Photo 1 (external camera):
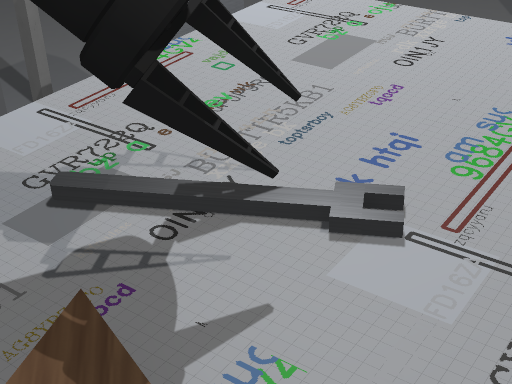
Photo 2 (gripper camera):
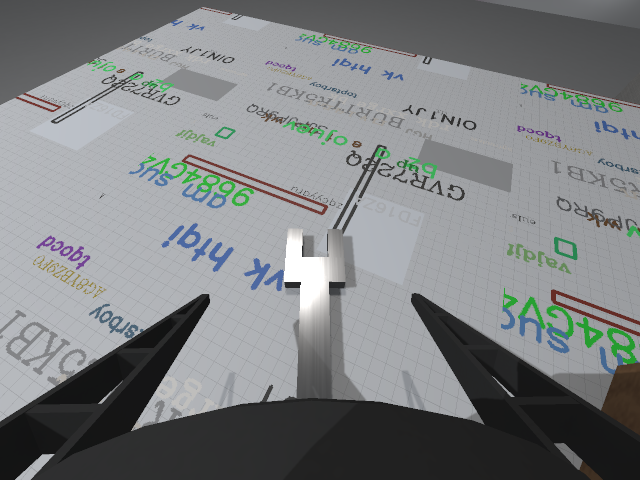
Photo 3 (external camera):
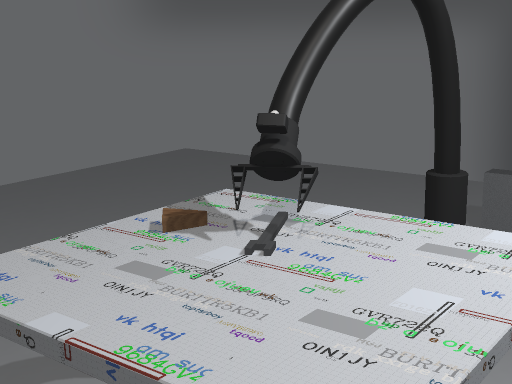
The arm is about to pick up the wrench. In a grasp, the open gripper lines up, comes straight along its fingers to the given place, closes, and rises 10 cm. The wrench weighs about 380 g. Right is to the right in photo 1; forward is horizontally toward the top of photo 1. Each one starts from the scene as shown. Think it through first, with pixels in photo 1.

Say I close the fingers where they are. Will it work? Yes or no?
Open fingertips: [276, 173] and [298, 99]
Their height above the table: 5.1 cm
Way in: clear.
Between the pads: nothing. They close 5.1 cm to the side of it.
Answer: No

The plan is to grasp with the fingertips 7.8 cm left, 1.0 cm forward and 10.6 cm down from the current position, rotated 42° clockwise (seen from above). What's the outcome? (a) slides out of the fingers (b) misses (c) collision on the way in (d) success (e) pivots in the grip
Open fingertips: [106, 302] and [228, 246]
Their height above the table: -5.5 cm
Way in: a finger hits the table at [168, 141].
Answer: c

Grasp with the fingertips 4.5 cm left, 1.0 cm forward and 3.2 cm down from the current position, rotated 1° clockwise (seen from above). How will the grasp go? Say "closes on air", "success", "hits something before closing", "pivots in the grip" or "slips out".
Open fingertips: [195, 215] and [230, 139]
Their height above the table: 1.9 cm
Way in: clear.
Between the pads: nothing. They close 0.9 cm to the side of it.
Answer: closes on air
